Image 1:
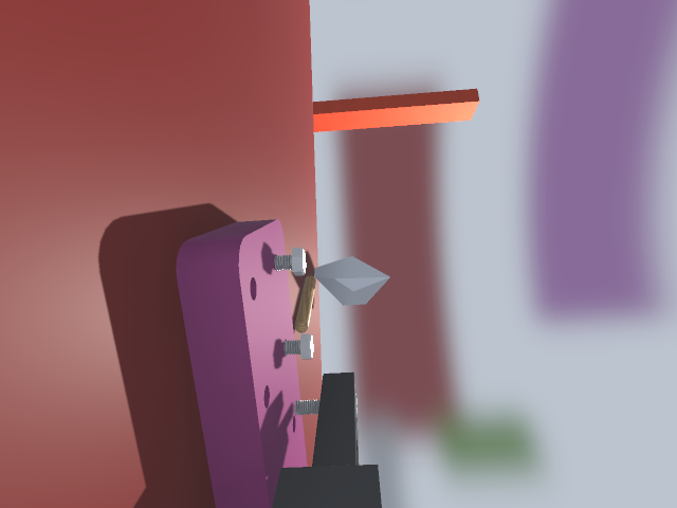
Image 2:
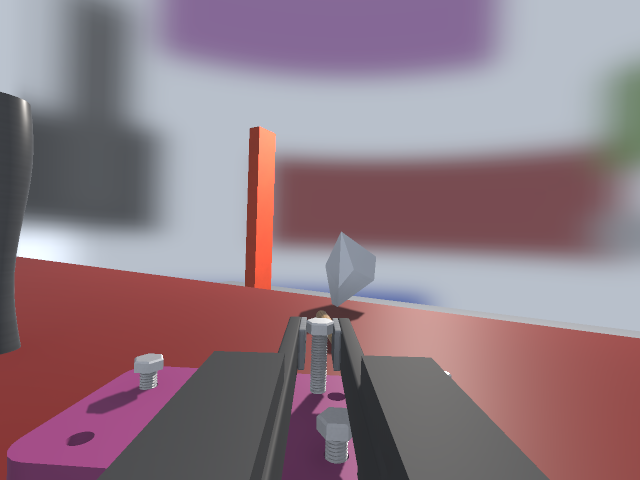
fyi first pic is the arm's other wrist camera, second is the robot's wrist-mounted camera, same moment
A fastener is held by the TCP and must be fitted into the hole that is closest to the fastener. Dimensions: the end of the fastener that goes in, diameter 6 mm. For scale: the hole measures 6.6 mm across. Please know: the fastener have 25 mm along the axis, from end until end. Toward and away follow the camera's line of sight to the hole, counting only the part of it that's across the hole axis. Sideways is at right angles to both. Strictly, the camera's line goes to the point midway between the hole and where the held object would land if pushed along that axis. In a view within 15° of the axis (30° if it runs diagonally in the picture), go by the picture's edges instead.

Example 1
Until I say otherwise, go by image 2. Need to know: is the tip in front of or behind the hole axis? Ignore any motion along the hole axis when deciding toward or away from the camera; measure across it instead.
Behind
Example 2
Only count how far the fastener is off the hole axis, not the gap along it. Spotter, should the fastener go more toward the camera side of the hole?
Yes
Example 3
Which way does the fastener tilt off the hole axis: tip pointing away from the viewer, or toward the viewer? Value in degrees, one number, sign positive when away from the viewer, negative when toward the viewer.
0
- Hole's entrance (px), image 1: [294, 424]
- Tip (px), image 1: [295, 407]
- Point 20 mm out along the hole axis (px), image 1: [342, 422]
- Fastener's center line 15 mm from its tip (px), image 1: [331, 406]
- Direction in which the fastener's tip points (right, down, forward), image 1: [-1.00, 0.06, 0.05]
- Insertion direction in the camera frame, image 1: [-1.00, 0.06, 0.05]
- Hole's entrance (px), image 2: [336, 396]
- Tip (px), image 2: [317, 390]
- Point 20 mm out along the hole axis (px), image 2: [338, 340]
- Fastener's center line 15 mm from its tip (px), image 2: [319, 349]
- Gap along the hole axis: 1 mm
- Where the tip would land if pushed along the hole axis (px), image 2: [317, 393]
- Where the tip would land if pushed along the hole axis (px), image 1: [293, 407]
